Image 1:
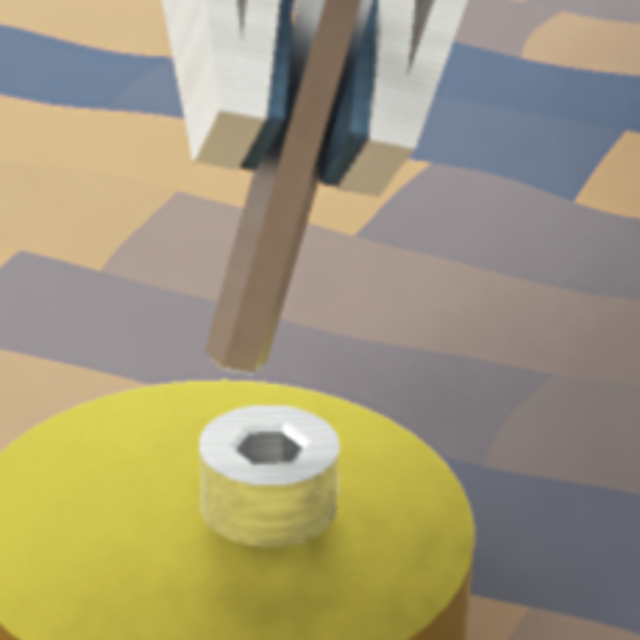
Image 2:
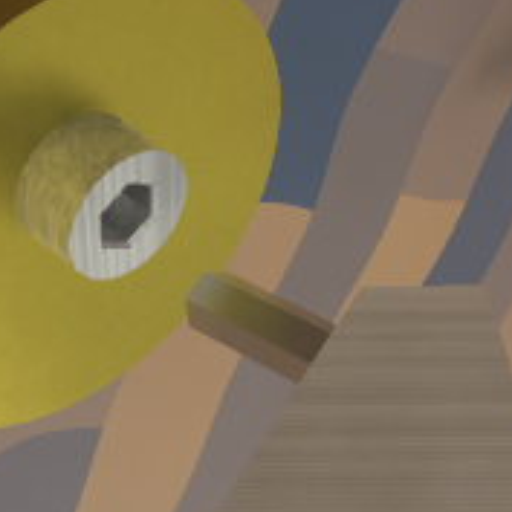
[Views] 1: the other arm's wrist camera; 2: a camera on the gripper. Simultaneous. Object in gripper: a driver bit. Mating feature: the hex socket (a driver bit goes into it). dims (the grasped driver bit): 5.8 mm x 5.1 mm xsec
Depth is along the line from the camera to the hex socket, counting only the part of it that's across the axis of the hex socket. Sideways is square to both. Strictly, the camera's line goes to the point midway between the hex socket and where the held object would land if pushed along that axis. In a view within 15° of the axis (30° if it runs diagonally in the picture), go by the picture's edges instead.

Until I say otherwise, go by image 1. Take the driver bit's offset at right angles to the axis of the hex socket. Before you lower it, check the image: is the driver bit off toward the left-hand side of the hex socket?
Yes
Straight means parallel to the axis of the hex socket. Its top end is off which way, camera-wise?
Away from the camera.
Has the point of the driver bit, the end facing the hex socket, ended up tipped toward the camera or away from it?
Toward the camera
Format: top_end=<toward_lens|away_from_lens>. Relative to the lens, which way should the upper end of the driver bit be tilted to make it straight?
top_end=toward_lens
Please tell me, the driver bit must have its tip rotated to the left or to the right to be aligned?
To the right.
